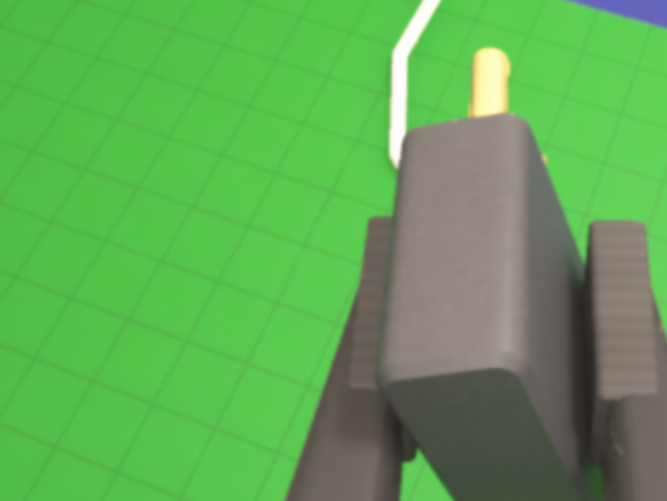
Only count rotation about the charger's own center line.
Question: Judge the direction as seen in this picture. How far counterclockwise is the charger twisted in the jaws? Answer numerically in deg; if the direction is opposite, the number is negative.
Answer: 16

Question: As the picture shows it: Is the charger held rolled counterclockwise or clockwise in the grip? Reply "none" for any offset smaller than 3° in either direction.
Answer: counterclockwise

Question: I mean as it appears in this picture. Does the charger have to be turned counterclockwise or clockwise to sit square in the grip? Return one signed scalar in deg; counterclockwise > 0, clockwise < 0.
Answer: -16

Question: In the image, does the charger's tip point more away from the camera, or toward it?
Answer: away

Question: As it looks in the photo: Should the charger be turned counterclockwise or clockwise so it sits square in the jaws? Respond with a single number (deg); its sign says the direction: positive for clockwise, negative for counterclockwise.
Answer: 16
